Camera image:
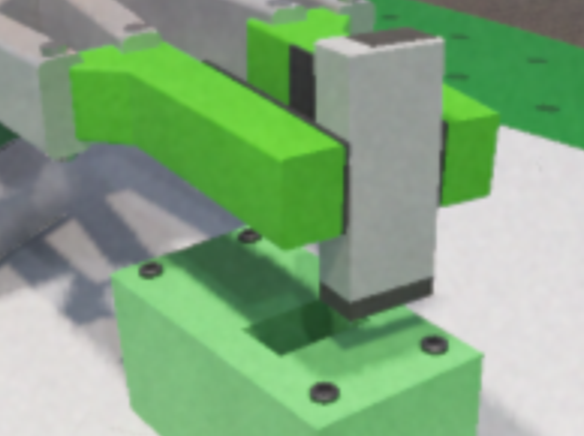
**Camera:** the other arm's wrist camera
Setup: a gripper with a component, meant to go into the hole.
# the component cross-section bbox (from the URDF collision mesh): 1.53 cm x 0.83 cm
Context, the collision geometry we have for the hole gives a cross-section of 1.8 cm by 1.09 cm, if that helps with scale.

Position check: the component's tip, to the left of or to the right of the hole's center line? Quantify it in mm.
right, 11.1 mm
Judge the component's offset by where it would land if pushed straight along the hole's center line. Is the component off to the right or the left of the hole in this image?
The right
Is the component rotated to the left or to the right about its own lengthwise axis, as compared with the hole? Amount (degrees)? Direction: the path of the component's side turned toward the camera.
left, 5°
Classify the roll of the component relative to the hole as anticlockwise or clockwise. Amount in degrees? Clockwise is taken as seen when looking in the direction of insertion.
clockwise, 5°
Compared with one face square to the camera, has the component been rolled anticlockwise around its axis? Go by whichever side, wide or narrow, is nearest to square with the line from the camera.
yes
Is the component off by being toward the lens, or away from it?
Toward the lens, 5.1 mm.
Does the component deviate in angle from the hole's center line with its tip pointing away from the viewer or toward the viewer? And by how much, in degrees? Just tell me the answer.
0°
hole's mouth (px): (306, 324)
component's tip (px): (376, 299)
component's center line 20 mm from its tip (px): (378, 178)
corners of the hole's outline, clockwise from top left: (240, 329), (329, 295), (371, 320), (280, 357)
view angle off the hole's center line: 60°
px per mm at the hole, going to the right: 6.2
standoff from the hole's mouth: 7.4 mm
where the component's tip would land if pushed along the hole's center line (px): (376, 340)
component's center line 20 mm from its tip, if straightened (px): (378, 178)
